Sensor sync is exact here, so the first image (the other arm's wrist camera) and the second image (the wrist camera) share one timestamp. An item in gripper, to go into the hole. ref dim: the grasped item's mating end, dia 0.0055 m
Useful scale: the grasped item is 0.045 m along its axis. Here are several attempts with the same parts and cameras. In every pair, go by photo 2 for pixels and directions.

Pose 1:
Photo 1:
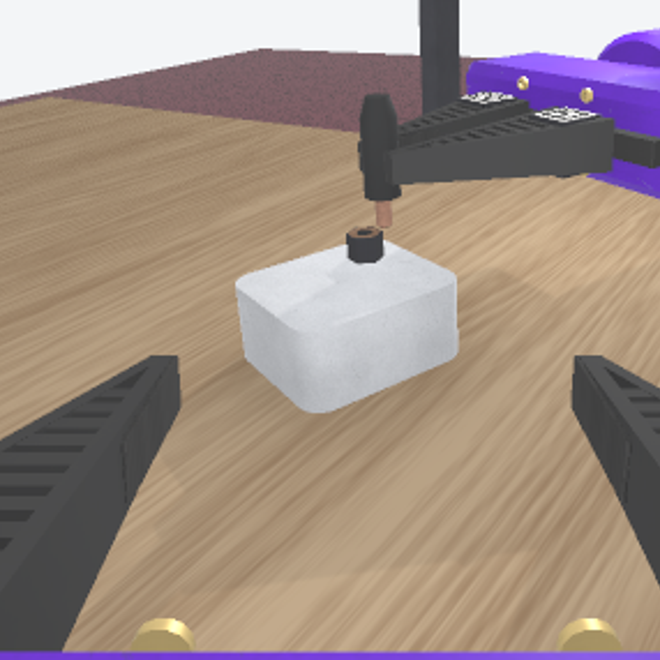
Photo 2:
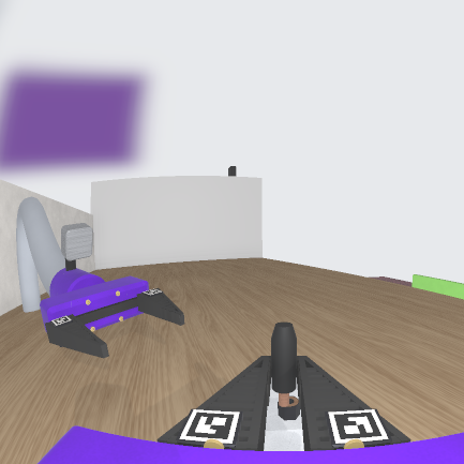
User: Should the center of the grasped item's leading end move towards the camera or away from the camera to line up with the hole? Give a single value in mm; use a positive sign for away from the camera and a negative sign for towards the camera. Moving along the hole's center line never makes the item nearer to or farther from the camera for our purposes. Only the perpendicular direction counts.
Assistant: +6.4
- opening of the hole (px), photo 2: (289, 401)
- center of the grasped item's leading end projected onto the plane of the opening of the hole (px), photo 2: (283, 407)

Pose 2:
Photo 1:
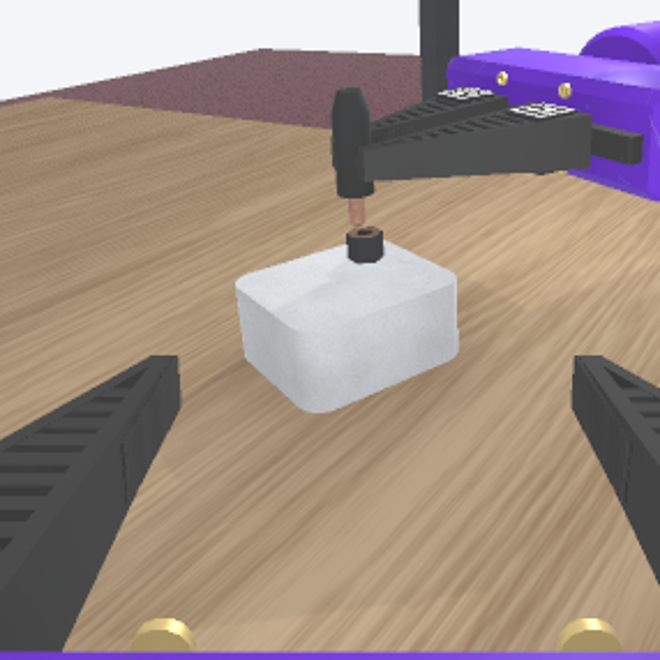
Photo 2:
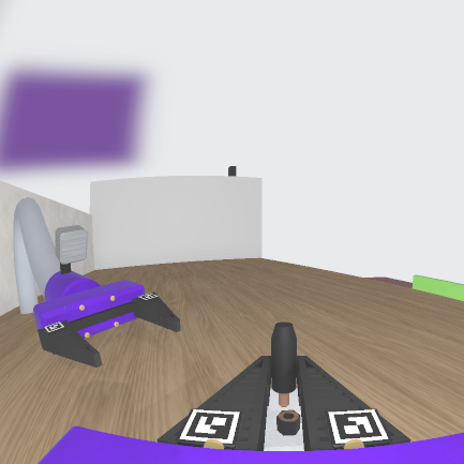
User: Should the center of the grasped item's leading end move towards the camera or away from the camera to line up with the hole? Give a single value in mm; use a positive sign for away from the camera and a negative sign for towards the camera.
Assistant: -3.4
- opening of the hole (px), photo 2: (288, 415)
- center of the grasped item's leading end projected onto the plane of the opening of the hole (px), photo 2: (283, 412)
